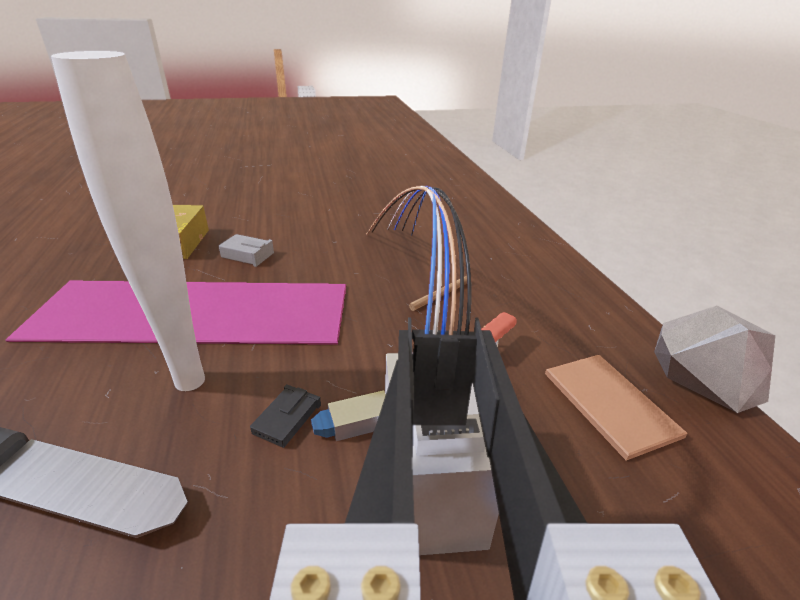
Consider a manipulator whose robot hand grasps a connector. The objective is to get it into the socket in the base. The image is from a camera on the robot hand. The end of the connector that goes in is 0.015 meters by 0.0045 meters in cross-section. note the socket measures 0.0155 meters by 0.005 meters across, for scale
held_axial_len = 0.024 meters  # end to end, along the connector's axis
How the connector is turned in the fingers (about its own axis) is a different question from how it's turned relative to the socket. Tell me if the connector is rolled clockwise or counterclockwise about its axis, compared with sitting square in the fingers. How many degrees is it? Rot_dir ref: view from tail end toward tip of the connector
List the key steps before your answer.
Across its tip, its midline runs from (407, 421) to (463, 421)
Square in the fingers, that would run from (407, 419) to (464, 423)
So it's rolled about 8° counterclockwise
So: 8° counterclockwise
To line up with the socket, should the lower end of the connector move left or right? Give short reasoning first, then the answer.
Tip at (435, 421), socket at (449, 426)
Gap along the axis ≈ 4.1 mm
Pushed straight in, it lands at (434, 431)
Its miss has a component of 14.6 px left
Scale that way ≈ 3.78 px/mm
Offset = 14.6 / 3.78 = 3.9 mm
So: right
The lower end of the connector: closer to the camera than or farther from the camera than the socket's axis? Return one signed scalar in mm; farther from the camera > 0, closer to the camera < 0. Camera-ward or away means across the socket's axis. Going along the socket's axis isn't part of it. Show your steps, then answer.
Tip at (435, 421), socket at (449, 426)
Gap along the axis ≈ 4.1 mm
Pushed straight in, it lands at (434, 431)
Its miss has a component of 7.1 px closer to the camera
Scale that way ≈ 2.93 px/mm
Offset = 7.1 / 2.93 = 2.4 mm
So: -2.4
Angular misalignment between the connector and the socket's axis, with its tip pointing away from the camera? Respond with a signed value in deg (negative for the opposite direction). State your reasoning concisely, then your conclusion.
Tip at (435, 421)
20 mm back along its center line: (444, 350)
If it were straight, that would be at (441, 363)
The difference has a component of 15.9 px farther from the camera
At about 2.7 px/mm, that's 15.9 / 2.7 = 5.9 mm
Its tail end leans asin(5.9 / 20) = 17° that way, so its tip points closer to the camera
So: -17
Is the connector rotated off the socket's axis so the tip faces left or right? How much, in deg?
1° left
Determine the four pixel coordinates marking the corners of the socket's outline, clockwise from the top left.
(420, 421), (476, 418), (480, 432), (422, 436)
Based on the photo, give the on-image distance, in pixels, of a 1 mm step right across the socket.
3.8
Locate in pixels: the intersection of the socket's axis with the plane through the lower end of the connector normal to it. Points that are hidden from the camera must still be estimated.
(451, 416)
